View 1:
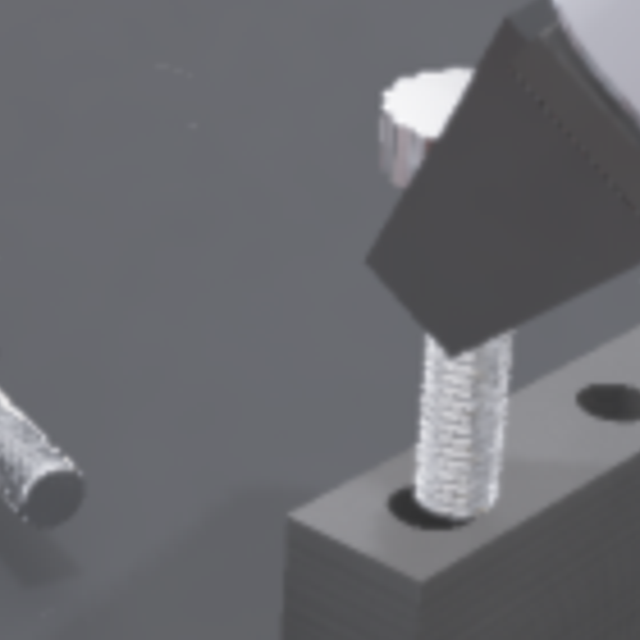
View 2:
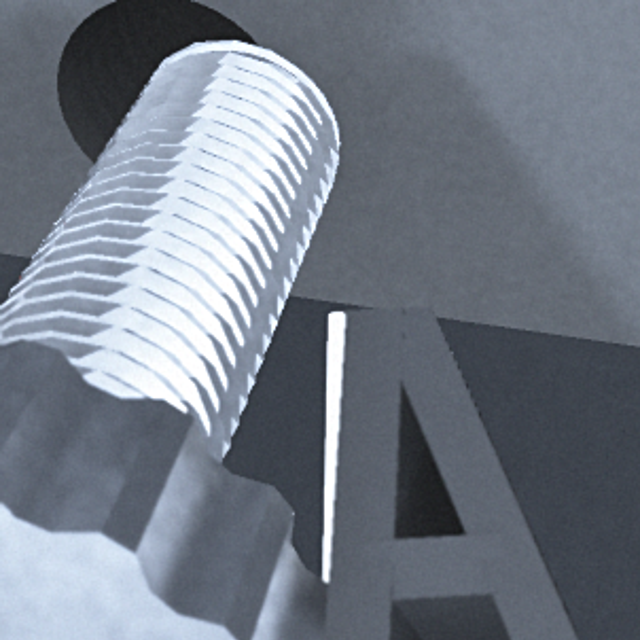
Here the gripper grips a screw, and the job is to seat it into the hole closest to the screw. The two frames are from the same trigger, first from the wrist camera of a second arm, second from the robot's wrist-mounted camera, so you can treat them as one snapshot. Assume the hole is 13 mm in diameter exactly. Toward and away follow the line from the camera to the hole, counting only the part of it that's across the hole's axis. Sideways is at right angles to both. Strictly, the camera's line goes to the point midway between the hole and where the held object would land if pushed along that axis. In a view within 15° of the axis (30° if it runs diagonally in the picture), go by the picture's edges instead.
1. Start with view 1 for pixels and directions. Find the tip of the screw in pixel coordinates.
[455, 499]
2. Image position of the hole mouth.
[431, 507]
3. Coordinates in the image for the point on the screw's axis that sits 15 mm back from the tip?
[463, 408]
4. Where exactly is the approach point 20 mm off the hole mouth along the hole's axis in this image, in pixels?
[442, 384]
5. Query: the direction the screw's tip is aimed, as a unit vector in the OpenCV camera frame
[-0.07, 0.86, 0.50]
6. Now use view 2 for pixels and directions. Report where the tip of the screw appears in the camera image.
[242, 132]
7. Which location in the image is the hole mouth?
[172, 102]
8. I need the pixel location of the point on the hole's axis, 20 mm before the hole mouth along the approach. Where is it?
[82, 250]
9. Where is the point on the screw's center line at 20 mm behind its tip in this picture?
[163, 283]
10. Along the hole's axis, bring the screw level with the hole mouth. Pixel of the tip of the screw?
[242, 131]
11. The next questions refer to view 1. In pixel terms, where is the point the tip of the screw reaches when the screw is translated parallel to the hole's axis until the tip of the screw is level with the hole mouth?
[455, 500]
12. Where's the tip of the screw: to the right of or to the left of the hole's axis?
right
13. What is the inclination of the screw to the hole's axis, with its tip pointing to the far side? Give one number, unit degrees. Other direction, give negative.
0.0
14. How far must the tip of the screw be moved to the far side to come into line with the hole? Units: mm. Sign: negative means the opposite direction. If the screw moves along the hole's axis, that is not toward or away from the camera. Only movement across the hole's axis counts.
-2.6
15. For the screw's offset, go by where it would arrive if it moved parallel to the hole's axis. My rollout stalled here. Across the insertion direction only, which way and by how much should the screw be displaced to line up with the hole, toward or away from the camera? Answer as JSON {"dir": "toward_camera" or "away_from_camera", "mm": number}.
{"dir": "toward_camera", "mm": 2.6}
